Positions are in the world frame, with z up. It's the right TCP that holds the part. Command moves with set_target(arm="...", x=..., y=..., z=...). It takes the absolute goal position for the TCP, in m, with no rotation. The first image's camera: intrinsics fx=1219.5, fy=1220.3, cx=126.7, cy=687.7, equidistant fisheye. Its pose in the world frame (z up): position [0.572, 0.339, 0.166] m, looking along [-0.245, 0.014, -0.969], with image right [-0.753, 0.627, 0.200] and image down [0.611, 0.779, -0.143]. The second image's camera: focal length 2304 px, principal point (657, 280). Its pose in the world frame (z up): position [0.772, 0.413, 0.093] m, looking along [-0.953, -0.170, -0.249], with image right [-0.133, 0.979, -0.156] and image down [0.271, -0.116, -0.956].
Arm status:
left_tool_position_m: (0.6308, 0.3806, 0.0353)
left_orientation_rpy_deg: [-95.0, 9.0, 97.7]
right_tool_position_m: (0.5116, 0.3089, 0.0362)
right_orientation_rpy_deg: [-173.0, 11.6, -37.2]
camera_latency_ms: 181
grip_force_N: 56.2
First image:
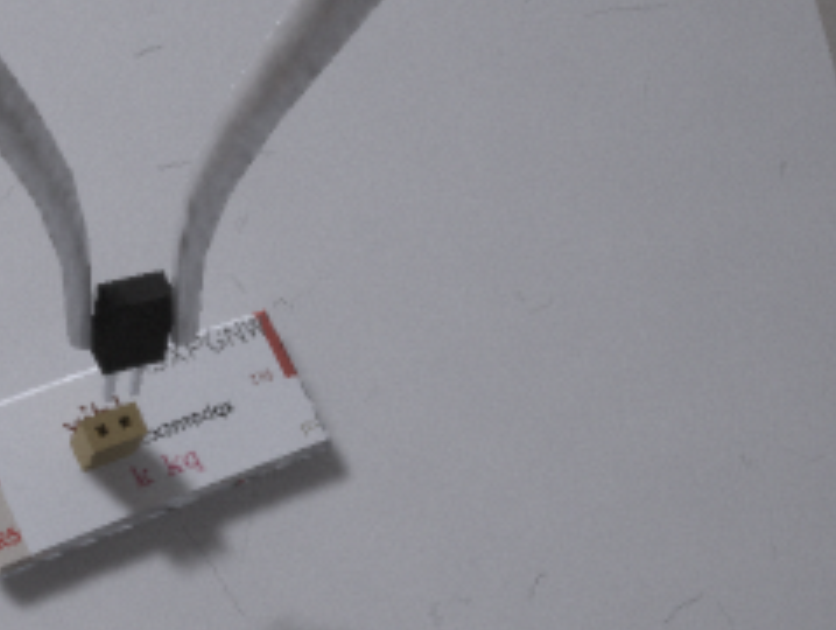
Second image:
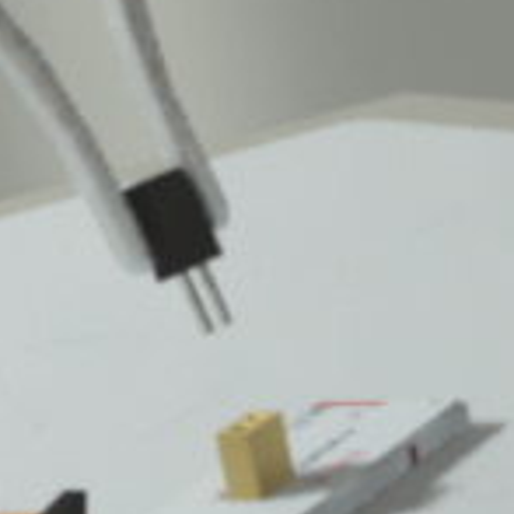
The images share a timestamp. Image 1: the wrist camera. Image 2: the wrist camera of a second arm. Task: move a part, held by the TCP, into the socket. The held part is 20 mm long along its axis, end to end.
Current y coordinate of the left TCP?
0.3806 m
